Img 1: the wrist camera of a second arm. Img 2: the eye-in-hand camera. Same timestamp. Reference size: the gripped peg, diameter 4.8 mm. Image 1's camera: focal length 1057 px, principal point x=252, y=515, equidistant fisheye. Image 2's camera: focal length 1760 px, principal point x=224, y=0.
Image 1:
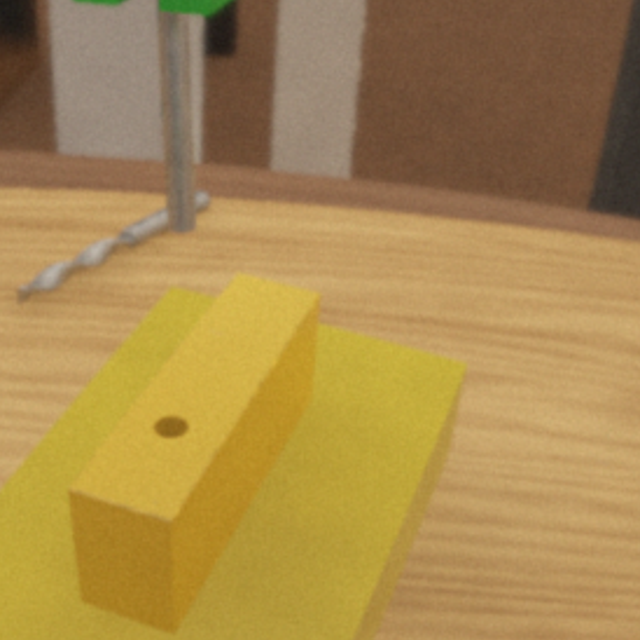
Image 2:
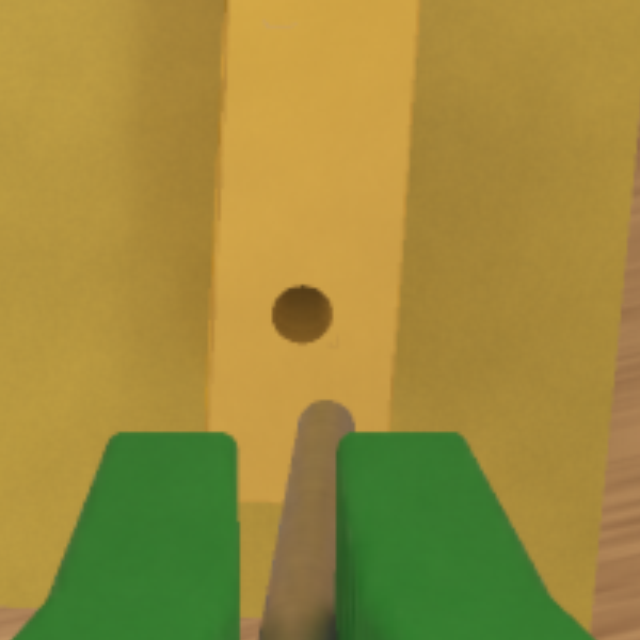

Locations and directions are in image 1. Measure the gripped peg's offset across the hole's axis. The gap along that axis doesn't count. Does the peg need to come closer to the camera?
Yes.
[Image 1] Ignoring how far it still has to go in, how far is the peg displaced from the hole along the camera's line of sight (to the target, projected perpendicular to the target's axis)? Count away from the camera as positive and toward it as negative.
+5 mm
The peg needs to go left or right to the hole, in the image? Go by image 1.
Left
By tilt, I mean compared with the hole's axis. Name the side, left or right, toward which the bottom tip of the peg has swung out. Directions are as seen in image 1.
right
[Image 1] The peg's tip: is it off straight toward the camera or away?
Toward, by 8.8°.
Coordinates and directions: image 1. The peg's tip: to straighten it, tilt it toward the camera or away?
Away, by 8.8°.
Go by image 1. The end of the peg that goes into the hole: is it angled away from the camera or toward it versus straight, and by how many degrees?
Toward the camera, 8.8°
